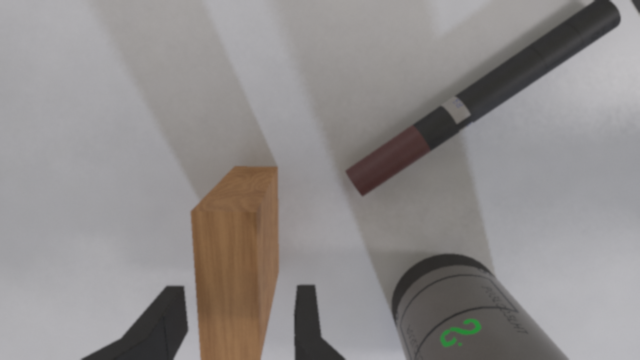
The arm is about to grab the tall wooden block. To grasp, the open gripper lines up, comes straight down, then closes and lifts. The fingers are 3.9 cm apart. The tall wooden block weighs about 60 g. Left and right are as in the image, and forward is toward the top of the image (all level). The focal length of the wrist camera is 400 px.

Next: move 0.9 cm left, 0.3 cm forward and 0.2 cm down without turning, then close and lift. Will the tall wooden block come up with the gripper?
No.

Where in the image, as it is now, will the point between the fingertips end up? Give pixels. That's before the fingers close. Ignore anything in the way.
(216, 298)
